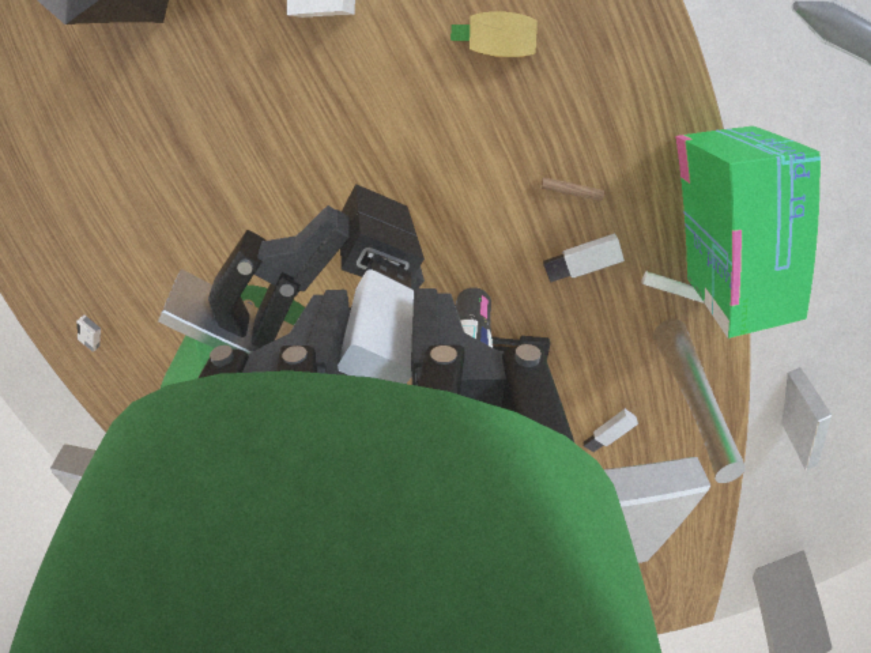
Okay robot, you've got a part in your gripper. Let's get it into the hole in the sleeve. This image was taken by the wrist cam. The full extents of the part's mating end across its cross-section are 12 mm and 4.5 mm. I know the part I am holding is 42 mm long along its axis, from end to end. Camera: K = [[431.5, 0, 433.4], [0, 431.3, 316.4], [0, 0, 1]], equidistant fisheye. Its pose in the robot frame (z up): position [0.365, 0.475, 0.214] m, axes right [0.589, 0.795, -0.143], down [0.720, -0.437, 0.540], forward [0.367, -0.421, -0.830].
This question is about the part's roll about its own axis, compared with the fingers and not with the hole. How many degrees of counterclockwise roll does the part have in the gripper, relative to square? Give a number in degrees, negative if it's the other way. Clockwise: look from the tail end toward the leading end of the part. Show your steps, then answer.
Across its leading end, its midline runs from [370, 259] to [407, 278]
Square in the fingers, that would run from [368, 269] to [410, 268]
So it's rolled about 31° clockwise
Answer: -31
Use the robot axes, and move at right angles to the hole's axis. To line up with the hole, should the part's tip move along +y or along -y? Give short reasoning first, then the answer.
Move right ≈ -1.5 mm, along [0.47, 0.82, -0.31]
Move to the far side ≈ -0.6 mm, along [0.83, -0.54, -0.17]
y: -1.5 × 0.82 + -0.6 × -0.54 = -0.9 mm
Answer: -y
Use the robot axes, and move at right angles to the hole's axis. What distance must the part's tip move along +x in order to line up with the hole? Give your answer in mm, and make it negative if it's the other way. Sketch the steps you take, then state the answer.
Move right ≈ -1.5 mm, along [0.47, 0.82, -0.31]
Move to the far side ≈ -0.6 mm, along [0.83, -0.54, -0.17]
x: -1.5 × 0.47 + -0.6 × 0.83 = -1.2 mm
Answer: -1.2
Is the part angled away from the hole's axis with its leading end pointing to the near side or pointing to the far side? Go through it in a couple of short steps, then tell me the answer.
If it were straight, the part would be seen about 35° from end-on
It's seen about 29° from end-on
Its tail end leans 35 - 29 = 6° to the near side, so its leading end points to the far side
Answer: Far side
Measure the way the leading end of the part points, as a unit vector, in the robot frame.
[-0.12, -0.11, -0.99]
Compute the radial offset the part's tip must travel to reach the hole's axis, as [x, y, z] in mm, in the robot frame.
[-1.2, -1.0, 0.6]
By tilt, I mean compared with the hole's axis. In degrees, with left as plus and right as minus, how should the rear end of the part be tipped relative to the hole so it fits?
-9°
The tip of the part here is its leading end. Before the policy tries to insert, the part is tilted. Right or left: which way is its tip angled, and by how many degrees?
Right, 9 degrees
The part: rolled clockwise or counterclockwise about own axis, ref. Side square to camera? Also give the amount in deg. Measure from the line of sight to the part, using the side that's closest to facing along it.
Clockwise, 21°
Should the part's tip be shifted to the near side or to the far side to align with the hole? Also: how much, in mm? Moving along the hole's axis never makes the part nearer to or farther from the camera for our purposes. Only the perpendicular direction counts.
Near side, 0.6 mm
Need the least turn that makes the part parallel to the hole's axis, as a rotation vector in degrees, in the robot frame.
[-4, 11, -1]
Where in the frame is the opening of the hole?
[382, 264]
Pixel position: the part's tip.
[389, 268]
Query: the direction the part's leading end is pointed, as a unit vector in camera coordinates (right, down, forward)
[-0.02, -0.57, 0.82]
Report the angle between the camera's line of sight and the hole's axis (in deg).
34°
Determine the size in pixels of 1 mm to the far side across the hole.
2.9
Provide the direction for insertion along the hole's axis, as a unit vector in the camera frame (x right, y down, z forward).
[-0.19, -0.65, 0.74]
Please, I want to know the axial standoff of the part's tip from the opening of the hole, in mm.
1.9 mm
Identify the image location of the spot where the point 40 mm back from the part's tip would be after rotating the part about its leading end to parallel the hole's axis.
[410, 375]
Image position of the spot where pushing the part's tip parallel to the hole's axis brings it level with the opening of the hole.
[388, 265]
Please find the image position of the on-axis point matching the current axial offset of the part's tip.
[383, 268]
